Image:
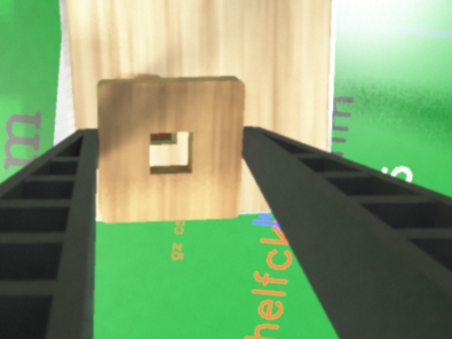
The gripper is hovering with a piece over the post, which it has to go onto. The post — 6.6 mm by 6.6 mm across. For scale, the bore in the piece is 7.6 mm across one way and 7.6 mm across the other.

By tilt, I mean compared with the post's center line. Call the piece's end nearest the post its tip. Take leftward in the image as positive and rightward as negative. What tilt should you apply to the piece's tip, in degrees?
-4°
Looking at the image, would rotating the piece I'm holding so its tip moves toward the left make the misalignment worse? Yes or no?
Yes
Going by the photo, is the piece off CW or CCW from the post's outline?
It's off 2° CW.
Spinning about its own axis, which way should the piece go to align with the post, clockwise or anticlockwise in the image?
It should go anticlockwise.
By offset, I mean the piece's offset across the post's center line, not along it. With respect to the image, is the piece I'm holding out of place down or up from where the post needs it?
down
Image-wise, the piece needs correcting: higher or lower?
Higher
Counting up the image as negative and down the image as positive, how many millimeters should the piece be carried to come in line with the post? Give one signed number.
-0.6 mm
